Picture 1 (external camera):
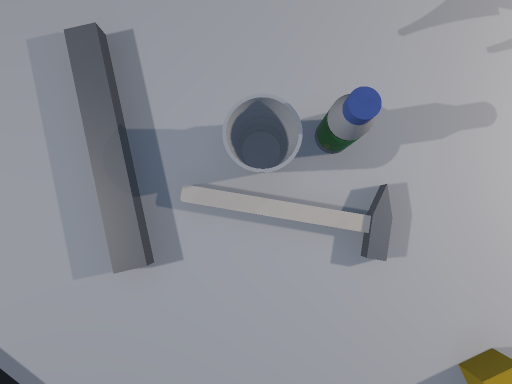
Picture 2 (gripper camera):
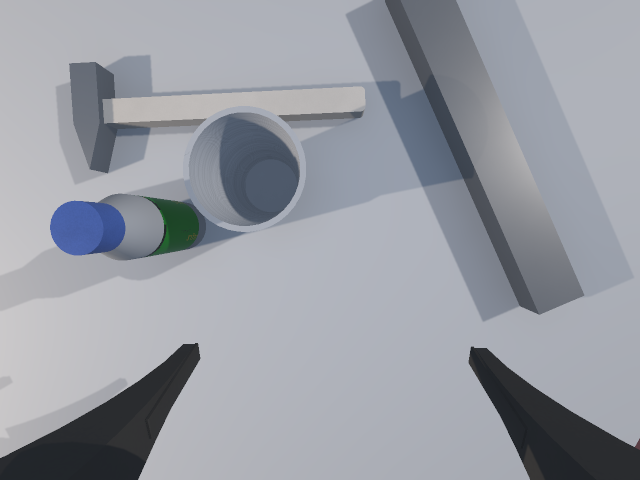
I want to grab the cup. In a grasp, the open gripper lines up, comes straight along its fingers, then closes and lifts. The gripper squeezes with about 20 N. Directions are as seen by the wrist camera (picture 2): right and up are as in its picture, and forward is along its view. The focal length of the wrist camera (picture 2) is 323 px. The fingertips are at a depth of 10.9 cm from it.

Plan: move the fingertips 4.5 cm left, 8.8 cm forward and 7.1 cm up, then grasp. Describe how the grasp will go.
It's held firmly, and lifts cleanly.

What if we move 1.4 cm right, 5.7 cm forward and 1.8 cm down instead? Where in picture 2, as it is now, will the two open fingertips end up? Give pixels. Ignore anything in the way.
(266, 348) and (444, 350)

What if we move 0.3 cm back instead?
(196, 353) and (473, 357)
